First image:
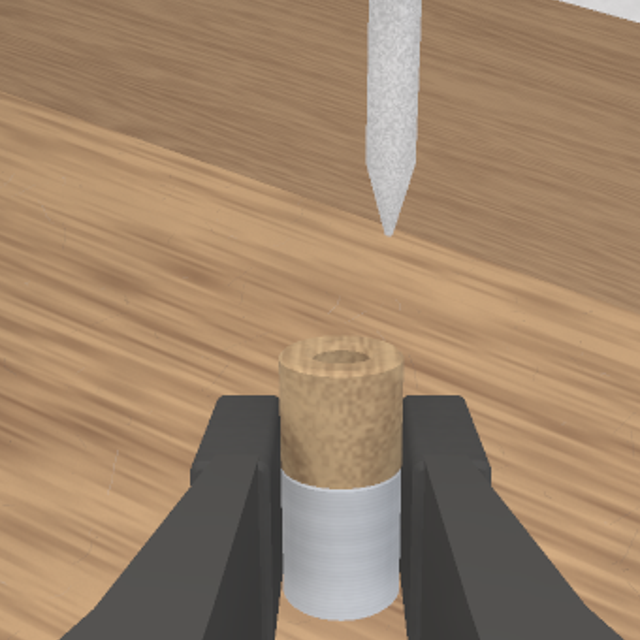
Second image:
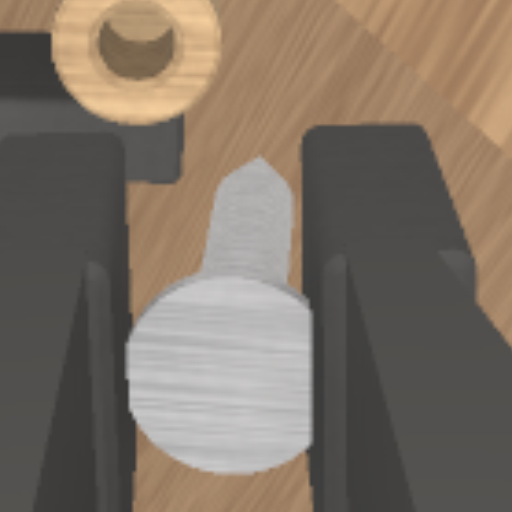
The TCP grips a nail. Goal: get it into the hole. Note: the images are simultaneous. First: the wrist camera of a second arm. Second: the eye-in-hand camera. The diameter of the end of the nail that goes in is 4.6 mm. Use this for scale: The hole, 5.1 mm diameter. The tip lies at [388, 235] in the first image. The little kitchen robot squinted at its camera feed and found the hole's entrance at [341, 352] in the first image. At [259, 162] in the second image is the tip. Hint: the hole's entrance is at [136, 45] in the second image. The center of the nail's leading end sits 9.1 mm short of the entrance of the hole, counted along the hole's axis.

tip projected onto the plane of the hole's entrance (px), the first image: [387, 327]
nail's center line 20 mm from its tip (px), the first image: [395, 10]
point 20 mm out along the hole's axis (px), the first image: [341, 121]
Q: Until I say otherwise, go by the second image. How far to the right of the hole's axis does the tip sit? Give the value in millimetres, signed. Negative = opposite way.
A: +8
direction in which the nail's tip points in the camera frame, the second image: [0.04, -0.29, 0.96]
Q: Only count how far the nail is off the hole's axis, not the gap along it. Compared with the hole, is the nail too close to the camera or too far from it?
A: Too far
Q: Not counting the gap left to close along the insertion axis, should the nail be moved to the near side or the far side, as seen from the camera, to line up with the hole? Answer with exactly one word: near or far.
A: near
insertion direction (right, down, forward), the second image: [-0.04, -0.28, 0.96]
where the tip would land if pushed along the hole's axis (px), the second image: [255, 115]
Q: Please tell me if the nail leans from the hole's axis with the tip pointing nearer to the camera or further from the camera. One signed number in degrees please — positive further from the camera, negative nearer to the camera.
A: 0
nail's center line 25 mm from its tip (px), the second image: [235, 342]
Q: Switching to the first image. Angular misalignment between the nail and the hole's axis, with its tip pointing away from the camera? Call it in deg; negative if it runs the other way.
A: +5
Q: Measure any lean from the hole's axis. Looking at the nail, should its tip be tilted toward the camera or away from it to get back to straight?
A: toward
